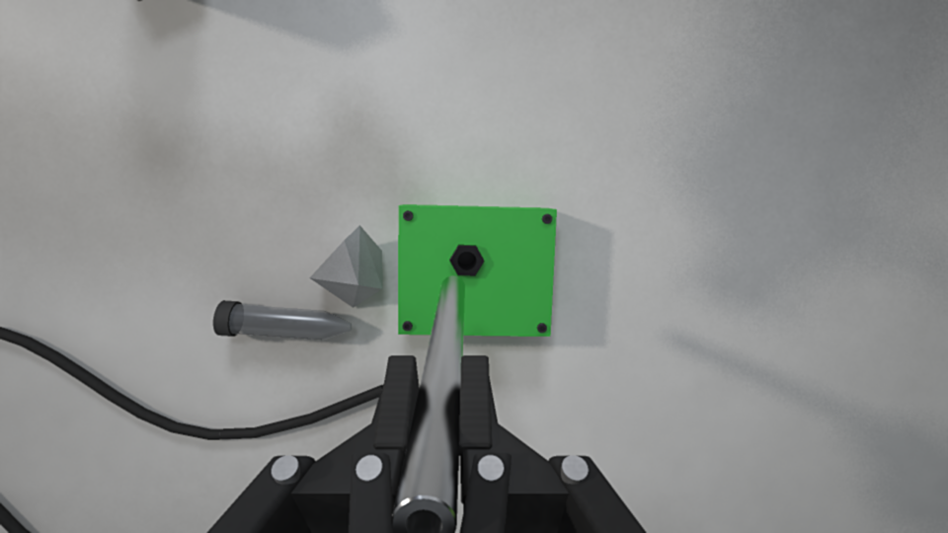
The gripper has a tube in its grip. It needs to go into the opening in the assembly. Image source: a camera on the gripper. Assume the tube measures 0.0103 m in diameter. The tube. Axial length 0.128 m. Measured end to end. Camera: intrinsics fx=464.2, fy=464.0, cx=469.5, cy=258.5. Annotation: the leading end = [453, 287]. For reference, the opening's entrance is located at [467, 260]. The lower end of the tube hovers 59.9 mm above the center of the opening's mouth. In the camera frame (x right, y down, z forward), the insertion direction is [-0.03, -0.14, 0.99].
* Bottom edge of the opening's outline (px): [467, 270]
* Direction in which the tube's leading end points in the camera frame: [0.00, -0.23, 0.97]
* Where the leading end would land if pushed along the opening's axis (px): [453, 265]

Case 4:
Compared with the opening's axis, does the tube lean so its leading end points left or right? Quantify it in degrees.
Right, 2°

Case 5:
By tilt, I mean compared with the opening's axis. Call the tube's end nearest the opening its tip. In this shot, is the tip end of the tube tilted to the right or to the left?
It's tilted to the right.

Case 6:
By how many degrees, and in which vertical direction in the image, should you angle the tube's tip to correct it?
5° down

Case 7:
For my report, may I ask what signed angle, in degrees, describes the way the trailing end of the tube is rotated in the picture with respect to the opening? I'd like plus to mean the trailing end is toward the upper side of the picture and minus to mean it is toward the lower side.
-5°

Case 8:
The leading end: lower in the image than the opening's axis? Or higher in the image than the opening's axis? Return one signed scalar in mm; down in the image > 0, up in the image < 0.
+2.7

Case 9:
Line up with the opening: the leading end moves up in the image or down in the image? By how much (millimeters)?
Up, 2.7 mm
